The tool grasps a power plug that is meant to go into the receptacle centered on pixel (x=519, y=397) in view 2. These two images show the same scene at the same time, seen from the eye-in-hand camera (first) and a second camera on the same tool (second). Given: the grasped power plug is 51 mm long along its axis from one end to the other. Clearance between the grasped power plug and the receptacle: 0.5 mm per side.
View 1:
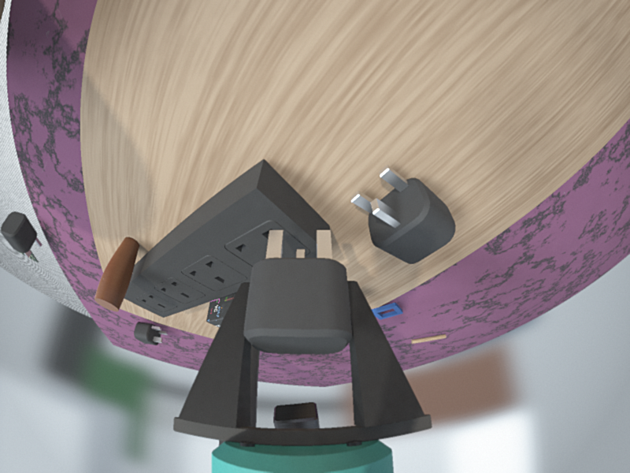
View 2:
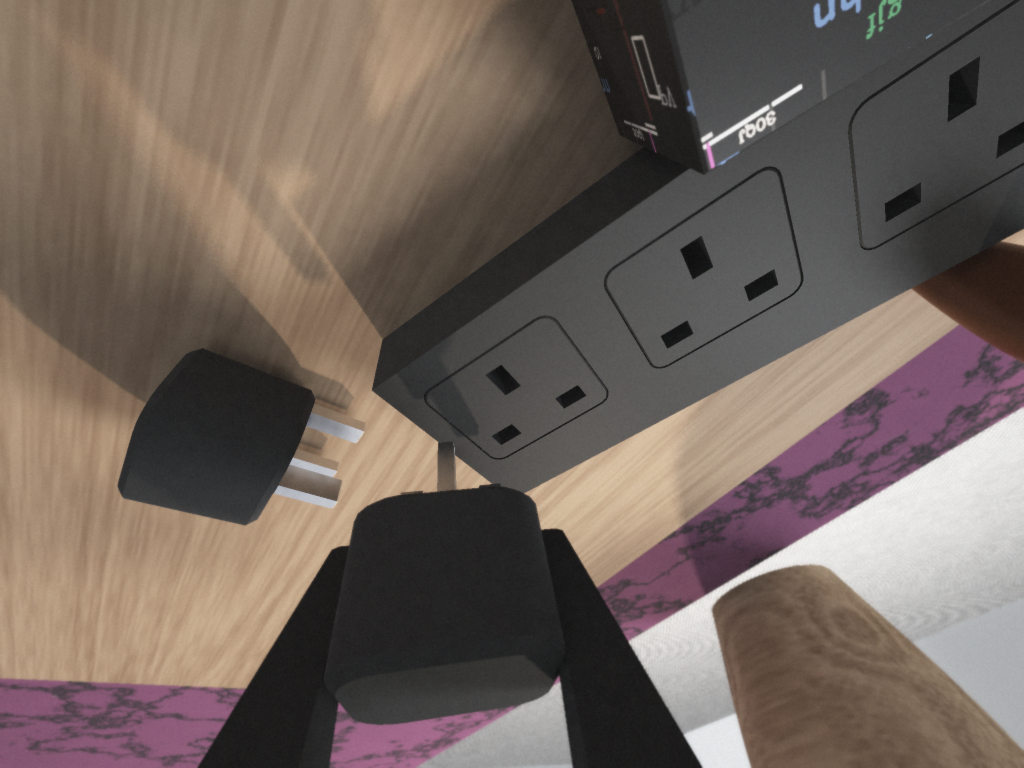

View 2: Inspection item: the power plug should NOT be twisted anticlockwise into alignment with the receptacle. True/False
False

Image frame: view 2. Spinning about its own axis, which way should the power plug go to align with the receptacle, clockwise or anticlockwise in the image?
It should go anticlockwise.

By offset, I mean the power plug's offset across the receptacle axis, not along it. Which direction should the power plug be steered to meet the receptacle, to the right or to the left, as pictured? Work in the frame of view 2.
It should be steered to the right.

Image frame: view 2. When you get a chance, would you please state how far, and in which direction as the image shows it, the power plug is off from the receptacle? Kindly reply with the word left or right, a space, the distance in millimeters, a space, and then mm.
left 21.1 mm

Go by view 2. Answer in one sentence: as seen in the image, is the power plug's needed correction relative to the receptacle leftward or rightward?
Its needed correction is rightward.

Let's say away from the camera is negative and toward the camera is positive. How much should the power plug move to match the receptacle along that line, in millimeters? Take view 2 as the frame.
+15.6 mm
